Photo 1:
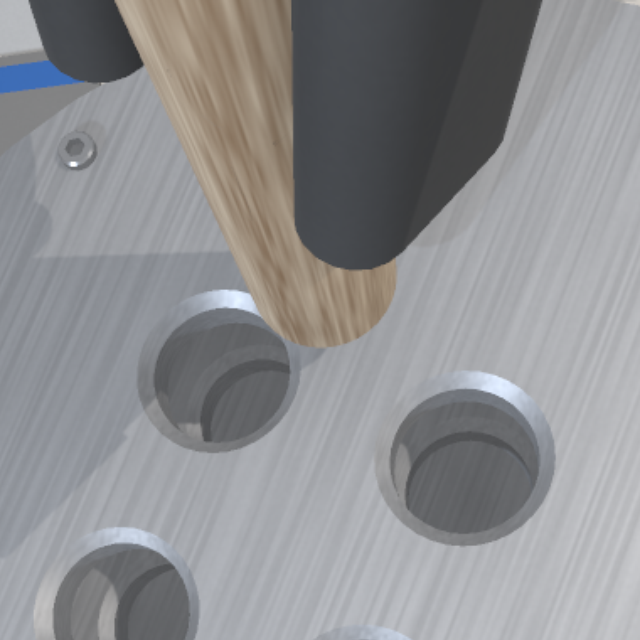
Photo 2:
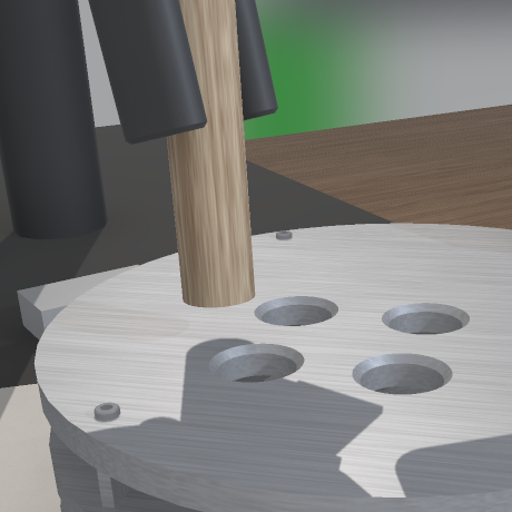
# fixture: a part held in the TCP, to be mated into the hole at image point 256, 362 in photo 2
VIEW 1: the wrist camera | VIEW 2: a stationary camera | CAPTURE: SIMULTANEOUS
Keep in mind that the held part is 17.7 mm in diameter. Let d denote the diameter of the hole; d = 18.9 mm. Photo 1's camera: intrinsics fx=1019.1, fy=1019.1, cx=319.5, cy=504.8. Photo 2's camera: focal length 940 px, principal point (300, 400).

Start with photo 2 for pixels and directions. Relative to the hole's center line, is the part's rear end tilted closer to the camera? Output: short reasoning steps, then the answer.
If it were straight, the part would be seen about 71° from end-on
It's seen about 74° from end-on
Its rear end leans 74 - 71 = 3° farther from the camera, so its tip points closer to the camera
=> No

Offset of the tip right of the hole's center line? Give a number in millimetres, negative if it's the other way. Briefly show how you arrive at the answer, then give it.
Tip at (219, 296), hole at (256, 362)
Gap along the axis ≈ 11.1 mm
Pushed straight in, it lands at (222, 339)
Its miss has a component of 31.9 px left
Scale that way ≈ 4.13 px/mm
Offset = 31.9 / 4.13 = 7.7 mm
=> -7.7

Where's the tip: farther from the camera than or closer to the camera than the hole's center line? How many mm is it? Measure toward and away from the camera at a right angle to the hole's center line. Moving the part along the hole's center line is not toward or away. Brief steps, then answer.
Photo 2: tip at (219, 296), hole at (256, 362)
Photo 1: tip at (323, 277), hole at (217, 370)
Let g be the gap along the axis, d the offset away from photo 2's camera, and s the offset to the right in photo 2
s ≈ -7.7 mm
In photo 2 it looks 16.5 mm out along the axis: 0.92 g + 0.4 d + 0.01 s = 16.5
In photo 1 it looks 0.0 mm out along the axis: 0.4 g - 0.61 d - 0.68 s = 0.0
Solving: g = 11.1 mm, d = 15.9 mm
=> 15.9 mm farther

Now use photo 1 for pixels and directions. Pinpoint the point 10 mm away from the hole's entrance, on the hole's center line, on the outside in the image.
(196, 345)

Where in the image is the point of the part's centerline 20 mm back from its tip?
(302, 199)

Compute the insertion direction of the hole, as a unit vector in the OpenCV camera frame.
[0.17, 0.18, 0.97]

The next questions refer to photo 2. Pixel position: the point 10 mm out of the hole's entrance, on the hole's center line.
(253, 322)

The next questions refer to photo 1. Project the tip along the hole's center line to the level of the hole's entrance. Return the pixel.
(337, 310)

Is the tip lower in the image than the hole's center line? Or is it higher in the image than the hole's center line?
Higher

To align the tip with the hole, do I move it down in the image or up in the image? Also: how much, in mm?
7.3 mm down
